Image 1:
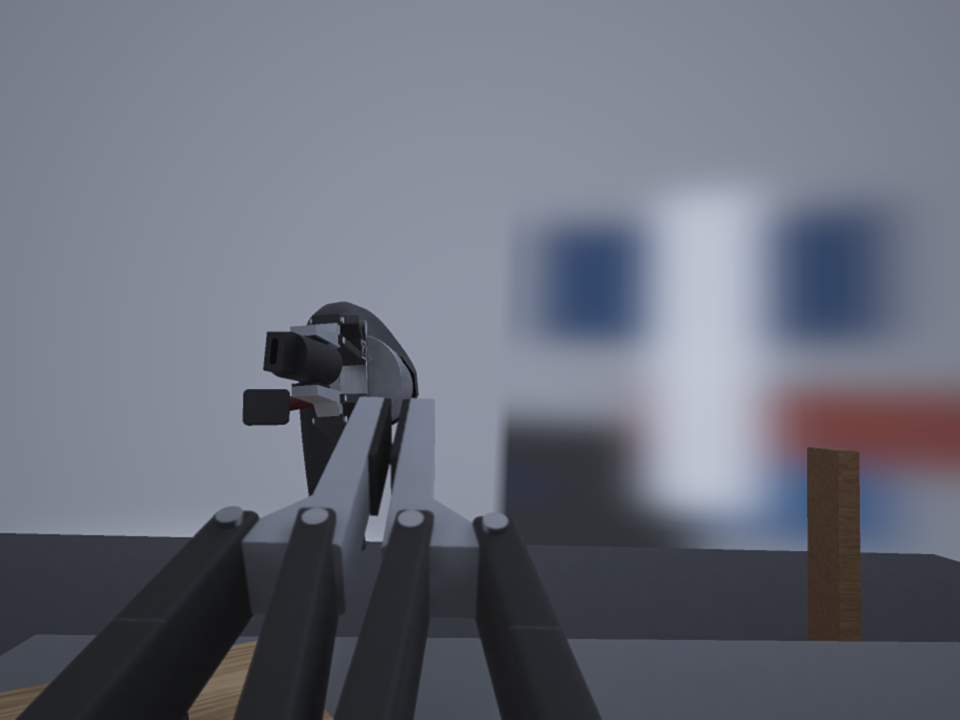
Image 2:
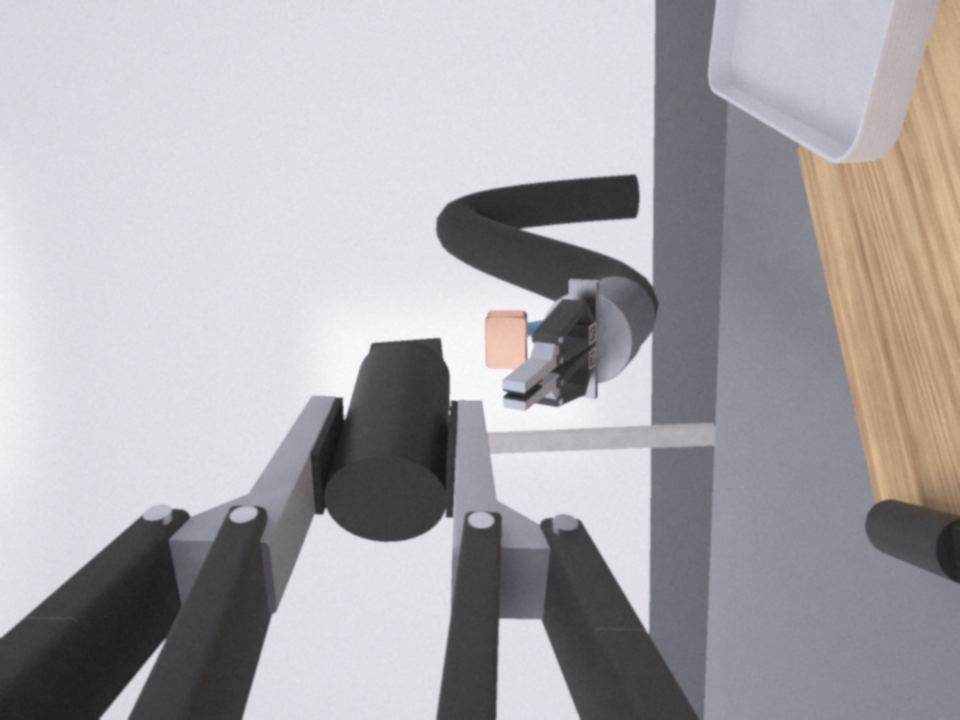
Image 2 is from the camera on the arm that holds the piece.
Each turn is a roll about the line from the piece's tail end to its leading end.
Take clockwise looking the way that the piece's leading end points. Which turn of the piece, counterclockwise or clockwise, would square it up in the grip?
Clockwise
